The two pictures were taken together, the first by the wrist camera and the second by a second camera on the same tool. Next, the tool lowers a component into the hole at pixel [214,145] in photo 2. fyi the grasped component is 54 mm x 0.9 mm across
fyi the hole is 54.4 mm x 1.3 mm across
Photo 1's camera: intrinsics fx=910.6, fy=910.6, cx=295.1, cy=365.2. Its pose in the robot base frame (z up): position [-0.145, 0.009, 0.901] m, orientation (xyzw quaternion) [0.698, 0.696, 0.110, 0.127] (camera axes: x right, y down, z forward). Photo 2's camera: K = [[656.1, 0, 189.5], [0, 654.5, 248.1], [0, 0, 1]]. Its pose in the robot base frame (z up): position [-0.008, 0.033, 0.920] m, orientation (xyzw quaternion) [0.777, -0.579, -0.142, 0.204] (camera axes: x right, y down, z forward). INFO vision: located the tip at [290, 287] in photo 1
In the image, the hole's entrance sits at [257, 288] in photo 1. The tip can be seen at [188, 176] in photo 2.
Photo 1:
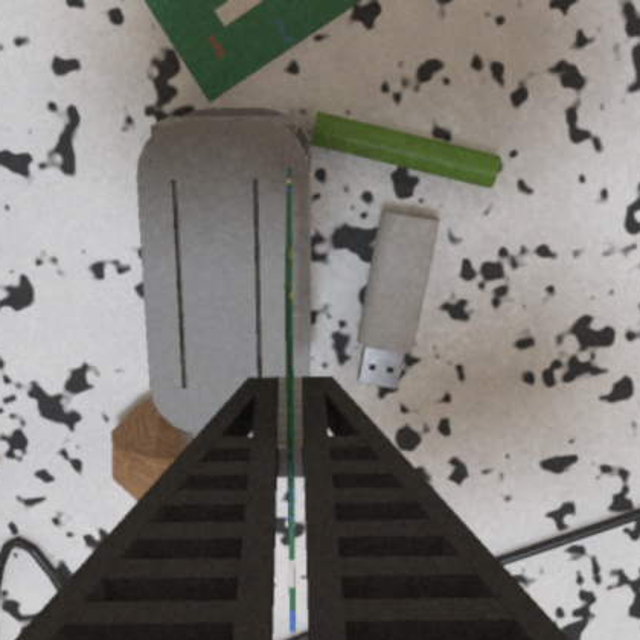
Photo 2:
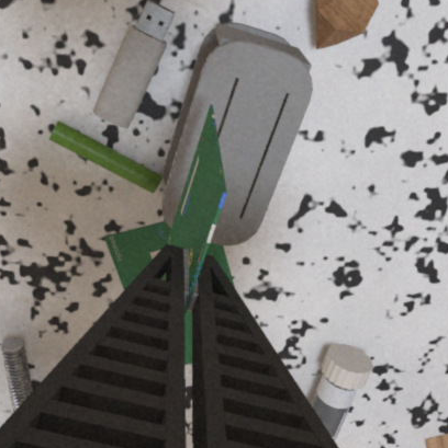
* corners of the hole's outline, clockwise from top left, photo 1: [253, 183], [258, 183], [262, 385], [257, 385]
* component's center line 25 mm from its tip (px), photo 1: [290, 324]
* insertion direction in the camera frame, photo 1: [0.02, -0.33, 0.94]
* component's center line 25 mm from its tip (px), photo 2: [189, 201]
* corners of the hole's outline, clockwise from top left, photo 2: [235, 80], [238, 81], [196, 204], [193, 203]
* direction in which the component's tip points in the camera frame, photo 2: [-0.01, -0.43, 0.90]
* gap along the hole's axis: 23.2 mm
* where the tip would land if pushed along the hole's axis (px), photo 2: [188, 153]
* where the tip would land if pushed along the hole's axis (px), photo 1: [293, 264]
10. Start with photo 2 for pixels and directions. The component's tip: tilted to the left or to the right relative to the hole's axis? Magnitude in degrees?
0°
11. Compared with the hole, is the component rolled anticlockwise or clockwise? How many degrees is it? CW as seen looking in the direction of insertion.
0°
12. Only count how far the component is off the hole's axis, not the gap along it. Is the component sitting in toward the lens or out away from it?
out
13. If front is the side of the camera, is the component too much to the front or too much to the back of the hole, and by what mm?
Too much to the back, 2.3 mm.
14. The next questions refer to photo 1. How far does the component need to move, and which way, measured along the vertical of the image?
6.3 mm toward the bottom
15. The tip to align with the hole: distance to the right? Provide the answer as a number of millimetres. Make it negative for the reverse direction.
-9.0
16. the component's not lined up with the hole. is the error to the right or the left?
to the right
